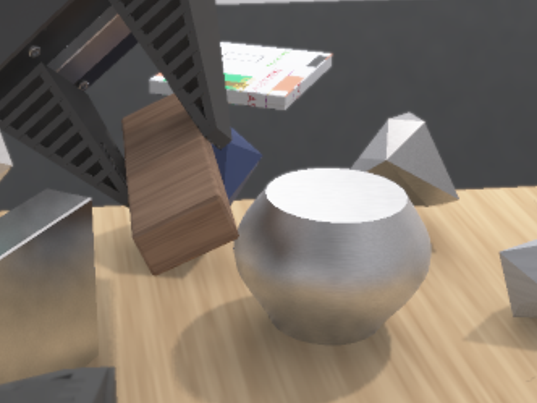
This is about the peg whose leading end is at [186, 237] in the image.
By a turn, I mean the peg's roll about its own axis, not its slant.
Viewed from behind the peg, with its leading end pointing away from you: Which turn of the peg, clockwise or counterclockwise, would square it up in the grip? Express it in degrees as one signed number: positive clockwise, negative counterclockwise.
15.2

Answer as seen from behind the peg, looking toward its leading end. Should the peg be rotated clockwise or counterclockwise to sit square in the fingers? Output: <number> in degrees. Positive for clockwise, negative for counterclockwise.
15.2

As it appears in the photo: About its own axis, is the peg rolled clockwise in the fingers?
yes
